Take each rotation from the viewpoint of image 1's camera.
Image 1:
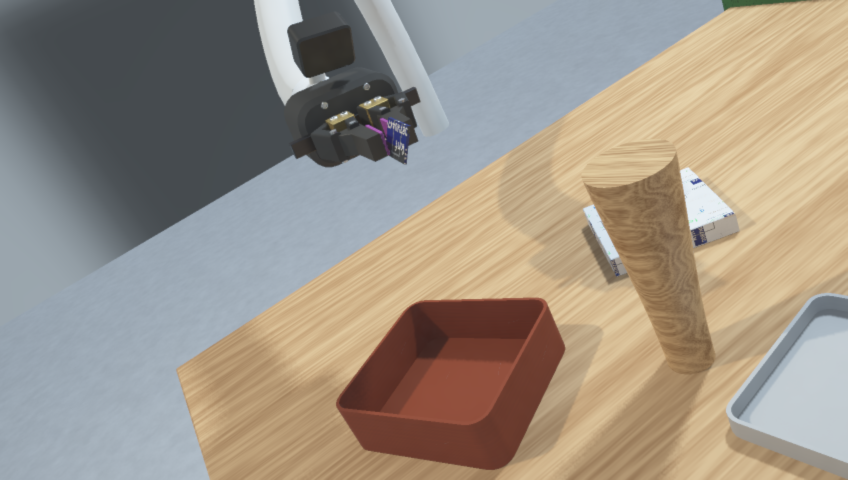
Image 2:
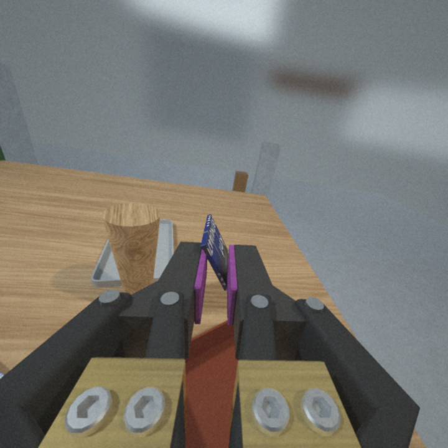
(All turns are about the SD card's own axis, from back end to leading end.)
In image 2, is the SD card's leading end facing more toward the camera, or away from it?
away

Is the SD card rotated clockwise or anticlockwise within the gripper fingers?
clockwise

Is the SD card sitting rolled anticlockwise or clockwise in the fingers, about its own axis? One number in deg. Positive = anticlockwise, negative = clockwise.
-26

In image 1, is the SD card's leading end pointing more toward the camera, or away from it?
toward
